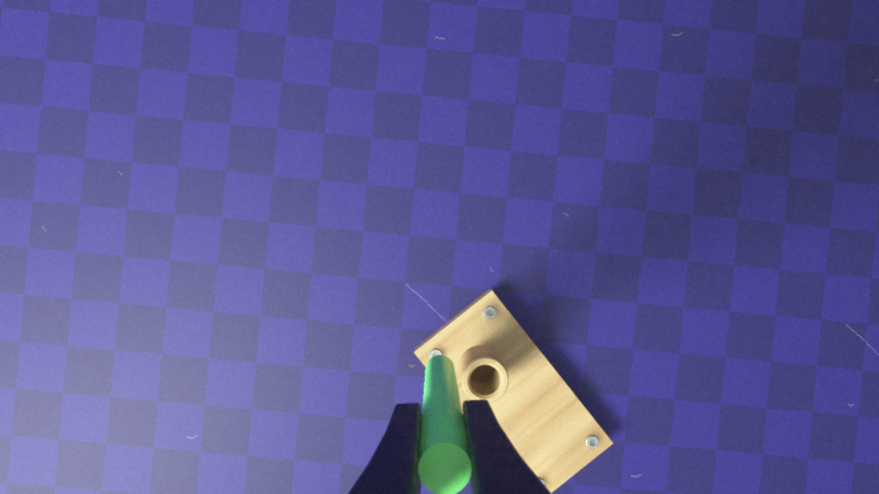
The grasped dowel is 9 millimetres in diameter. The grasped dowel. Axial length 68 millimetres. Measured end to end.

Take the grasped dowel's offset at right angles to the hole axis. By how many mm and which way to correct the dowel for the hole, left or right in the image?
14.2 mm right
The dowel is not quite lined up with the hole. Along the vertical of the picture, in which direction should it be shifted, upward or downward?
Downward
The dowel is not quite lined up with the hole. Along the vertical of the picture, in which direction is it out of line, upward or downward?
Upward
